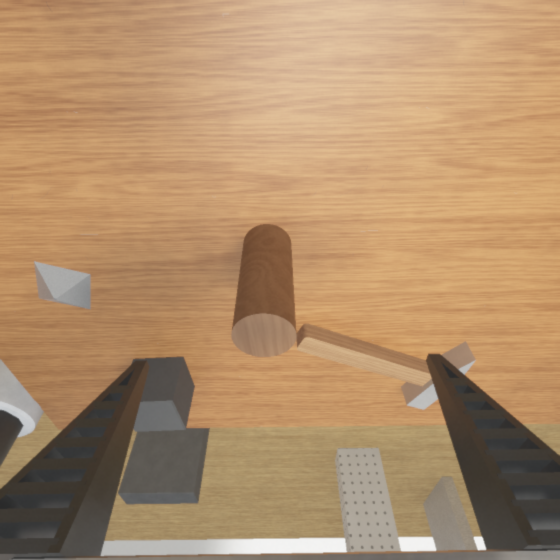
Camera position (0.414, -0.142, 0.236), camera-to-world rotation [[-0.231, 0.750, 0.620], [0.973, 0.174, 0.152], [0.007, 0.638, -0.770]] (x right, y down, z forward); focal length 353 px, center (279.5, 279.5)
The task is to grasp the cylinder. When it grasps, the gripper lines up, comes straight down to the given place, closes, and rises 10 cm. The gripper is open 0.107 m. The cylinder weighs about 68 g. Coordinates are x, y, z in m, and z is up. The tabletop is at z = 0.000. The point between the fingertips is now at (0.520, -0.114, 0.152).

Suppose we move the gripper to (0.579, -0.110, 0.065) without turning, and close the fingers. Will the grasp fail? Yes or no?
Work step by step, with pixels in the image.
Open fingertips: (189, 311) and (347, 307)
Their height above the table: 0.065 m
Way in: clear.
The fingers overlap it by 0.032 m from their tips.
Width at the pads: 0.037 m
Once gripped, the pads press on it about 10° from head-on.
Weight: about 68 g
Center of mass: (265, 283), 0.009 m horizontally from the middle of where it's gripped
The pads can hold that.
Answer: No
